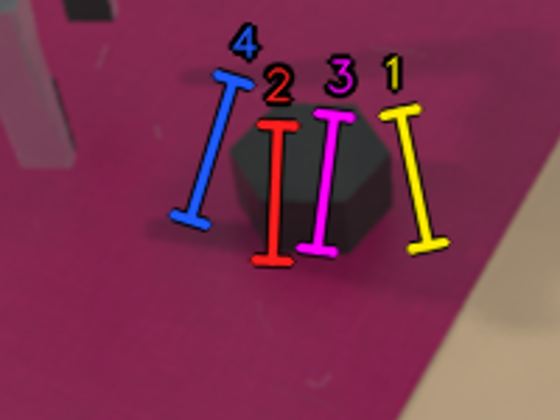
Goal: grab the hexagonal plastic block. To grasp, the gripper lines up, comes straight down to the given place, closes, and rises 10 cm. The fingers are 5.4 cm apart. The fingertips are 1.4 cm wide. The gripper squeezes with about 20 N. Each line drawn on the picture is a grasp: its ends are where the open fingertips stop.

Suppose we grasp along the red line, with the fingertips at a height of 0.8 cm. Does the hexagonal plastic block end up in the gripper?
Yes
